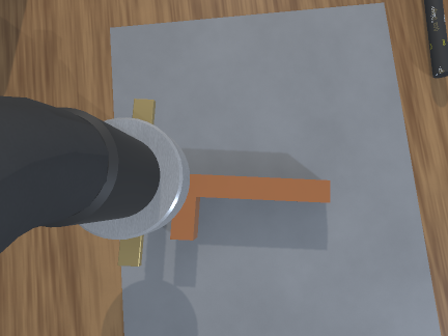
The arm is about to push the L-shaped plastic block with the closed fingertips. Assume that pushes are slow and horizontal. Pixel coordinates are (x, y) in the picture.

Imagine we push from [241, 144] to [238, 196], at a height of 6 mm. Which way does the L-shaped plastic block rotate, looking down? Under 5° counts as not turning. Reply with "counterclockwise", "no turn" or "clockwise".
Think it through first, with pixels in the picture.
In the picture, it goes mostly down.
The center of mass is at [238, 194].
The push's line passes through the center of mass.
Pushing down, through the center of mass, slides it with almost no turn.
Answer: no turn
